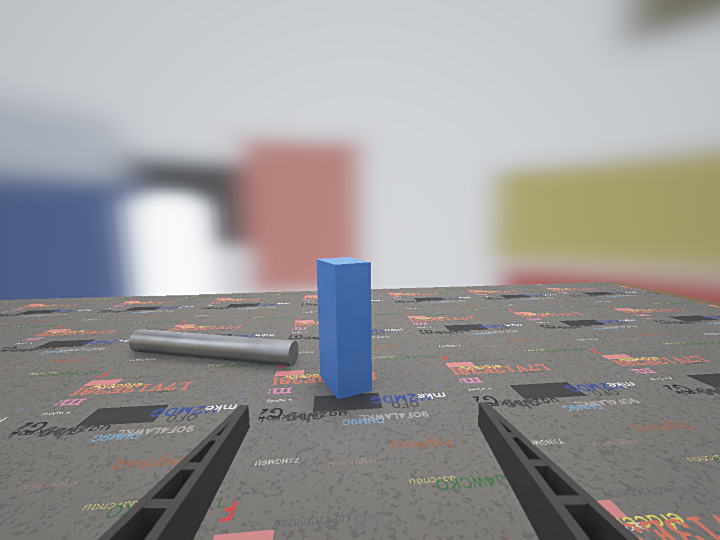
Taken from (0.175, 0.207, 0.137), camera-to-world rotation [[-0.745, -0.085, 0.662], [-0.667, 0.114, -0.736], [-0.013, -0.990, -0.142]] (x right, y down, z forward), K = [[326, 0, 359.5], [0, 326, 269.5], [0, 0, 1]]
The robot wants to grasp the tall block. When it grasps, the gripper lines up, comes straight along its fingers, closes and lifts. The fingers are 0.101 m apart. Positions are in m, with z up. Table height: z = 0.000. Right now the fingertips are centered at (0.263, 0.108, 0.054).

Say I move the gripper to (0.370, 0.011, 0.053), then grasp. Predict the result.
It's held firmly, and lifts cleanly.
